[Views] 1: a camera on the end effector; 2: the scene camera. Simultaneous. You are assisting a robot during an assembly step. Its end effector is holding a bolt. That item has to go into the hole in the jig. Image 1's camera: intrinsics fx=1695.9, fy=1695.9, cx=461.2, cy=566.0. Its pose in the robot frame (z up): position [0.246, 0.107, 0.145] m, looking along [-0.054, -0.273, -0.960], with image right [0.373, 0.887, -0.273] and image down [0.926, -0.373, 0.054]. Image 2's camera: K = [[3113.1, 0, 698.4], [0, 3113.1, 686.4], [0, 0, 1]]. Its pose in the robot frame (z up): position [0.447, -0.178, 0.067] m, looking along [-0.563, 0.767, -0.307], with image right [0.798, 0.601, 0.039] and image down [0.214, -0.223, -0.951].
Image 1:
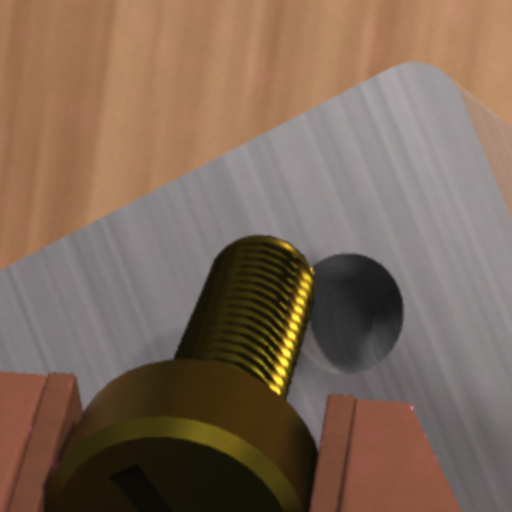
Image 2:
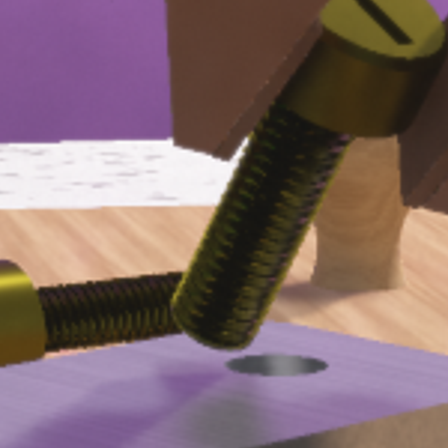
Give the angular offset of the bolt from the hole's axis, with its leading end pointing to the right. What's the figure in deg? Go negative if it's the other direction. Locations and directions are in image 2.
-21.4

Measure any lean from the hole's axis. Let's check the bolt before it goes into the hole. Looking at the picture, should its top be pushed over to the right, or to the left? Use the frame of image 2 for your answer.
Left

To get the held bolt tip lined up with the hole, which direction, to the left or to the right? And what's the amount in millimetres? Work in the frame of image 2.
6.9 mm right

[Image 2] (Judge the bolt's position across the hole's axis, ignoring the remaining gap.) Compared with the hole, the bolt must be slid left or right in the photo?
Right

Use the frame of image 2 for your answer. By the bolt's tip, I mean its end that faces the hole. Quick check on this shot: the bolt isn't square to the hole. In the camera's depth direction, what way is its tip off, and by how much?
Away from the camera, 25.9°

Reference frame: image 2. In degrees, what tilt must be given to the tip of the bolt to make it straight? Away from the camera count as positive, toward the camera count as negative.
-25.9°

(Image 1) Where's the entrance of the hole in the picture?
(346,313)

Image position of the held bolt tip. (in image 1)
(263,282)

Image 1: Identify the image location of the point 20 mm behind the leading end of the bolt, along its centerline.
(228,385)

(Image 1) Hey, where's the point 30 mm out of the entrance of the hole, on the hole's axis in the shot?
(214,278)

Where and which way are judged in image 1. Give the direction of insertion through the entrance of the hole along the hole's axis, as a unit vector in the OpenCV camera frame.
[0.27, -0.05, 0.96]

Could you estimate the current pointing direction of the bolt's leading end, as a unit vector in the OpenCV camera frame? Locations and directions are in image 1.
[0.05, -0.56, 0.83]

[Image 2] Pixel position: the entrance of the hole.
(276,365)

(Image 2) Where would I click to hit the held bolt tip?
(211,323)

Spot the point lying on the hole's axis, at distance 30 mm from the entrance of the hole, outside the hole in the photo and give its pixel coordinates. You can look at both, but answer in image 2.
(275,87)

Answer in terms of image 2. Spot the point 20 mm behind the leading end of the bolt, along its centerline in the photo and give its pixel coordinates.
(280,181)

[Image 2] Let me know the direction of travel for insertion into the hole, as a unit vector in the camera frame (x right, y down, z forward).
[-0.04, 0.95, 0.31]

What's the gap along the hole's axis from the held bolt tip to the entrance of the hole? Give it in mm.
4.6 mm

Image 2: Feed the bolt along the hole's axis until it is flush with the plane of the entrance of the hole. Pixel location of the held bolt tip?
(212,364)

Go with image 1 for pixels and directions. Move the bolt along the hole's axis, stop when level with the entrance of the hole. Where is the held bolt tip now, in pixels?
(282,287)

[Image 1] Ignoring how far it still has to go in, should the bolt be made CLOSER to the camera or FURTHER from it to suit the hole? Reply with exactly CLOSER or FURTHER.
CLOSER

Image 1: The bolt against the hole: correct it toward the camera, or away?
toward the camera
